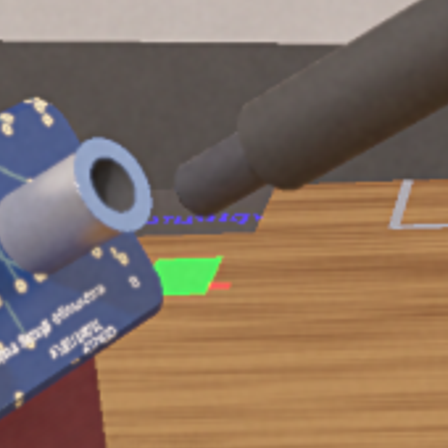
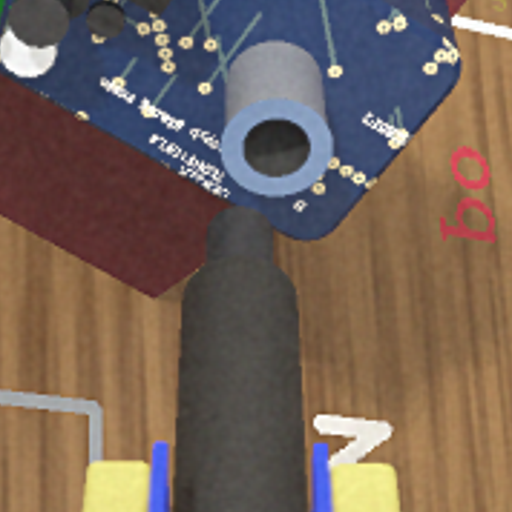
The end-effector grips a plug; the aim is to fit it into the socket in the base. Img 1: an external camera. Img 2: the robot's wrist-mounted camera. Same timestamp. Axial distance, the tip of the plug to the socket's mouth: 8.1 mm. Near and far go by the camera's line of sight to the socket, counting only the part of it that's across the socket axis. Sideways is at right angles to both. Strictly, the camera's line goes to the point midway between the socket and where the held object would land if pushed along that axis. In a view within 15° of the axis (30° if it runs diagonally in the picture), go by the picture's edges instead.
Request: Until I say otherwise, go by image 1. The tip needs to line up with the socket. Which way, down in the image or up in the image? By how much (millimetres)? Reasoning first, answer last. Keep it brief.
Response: Tip at (190, 194), socket at (112, 184)
Gap along the axis ≈ 8.1 mm
Pushed straight in, it lands at (132, 228)
Its miss has a component of 47.3 px down in the image
Scale that way ≈ 10.61 px/mm
Offset = 47.3 / 10.61 = 4.5 mm
Final answer: Up, 4.5 mm
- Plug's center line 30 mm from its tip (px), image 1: (429, 55)
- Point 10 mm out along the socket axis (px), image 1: (184, 141)
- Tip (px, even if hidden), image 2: (239, 229)
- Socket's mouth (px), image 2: (276, 147)
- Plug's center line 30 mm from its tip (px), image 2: (240, 458)
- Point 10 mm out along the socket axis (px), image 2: (278, 207)
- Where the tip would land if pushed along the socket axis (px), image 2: (239, 180)
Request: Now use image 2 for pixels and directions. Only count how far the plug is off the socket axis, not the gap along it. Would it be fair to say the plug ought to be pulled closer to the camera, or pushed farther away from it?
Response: pulled
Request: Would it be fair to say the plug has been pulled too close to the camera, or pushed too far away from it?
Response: pushed
